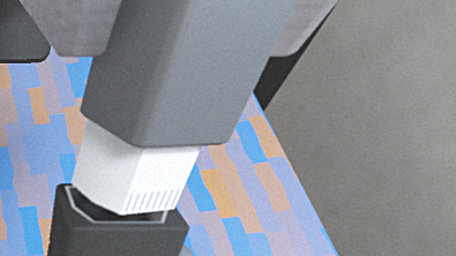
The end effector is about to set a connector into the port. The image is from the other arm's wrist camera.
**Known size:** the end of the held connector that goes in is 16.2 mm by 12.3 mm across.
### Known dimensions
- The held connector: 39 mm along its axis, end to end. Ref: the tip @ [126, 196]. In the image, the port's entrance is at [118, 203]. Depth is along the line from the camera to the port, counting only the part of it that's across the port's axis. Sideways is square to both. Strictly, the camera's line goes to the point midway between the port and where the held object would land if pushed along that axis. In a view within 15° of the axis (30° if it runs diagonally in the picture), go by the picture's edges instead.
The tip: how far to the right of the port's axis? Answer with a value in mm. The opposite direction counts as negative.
1.0

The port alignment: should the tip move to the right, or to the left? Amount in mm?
1.0 mm left

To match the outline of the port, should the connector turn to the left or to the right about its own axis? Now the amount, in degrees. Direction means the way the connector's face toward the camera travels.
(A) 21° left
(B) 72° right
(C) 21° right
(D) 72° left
A

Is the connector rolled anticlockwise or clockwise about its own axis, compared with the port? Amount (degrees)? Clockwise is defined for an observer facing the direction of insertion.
21° anticlockwise

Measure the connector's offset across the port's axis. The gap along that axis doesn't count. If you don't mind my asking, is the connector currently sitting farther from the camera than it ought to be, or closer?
closer

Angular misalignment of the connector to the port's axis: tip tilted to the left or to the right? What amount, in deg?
5° left

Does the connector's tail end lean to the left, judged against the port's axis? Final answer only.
No

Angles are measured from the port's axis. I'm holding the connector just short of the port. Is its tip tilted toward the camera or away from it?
Toward the camera.

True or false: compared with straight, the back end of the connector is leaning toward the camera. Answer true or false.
false

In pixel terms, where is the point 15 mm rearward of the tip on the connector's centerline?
[156, 110]

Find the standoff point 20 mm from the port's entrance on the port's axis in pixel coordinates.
[145, 92]

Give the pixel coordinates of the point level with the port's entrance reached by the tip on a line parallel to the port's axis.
[122, 210]
